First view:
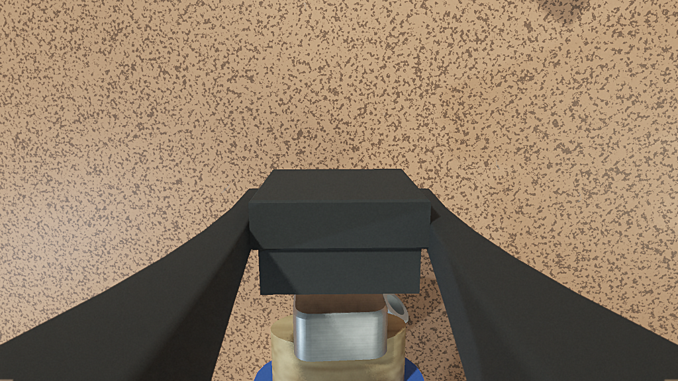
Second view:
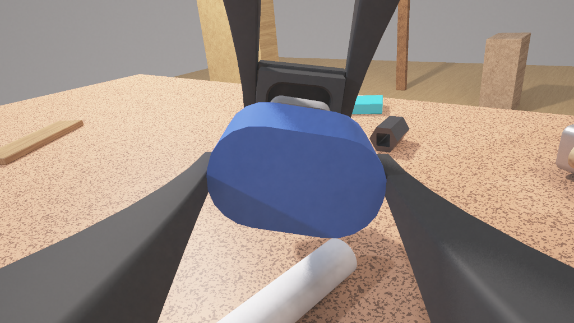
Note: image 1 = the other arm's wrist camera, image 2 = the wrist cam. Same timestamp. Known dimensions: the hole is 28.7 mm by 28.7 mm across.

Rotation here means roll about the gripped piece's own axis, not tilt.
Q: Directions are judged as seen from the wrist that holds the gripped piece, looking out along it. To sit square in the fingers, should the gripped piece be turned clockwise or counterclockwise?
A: Counterclockwise
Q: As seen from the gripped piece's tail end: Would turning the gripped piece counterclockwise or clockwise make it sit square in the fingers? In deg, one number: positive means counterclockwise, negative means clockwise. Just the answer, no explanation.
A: +8
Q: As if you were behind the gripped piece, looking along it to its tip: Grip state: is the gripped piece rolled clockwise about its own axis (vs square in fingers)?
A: Yes
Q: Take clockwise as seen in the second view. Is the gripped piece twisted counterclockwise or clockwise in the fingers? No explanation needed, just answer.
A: Clockwise
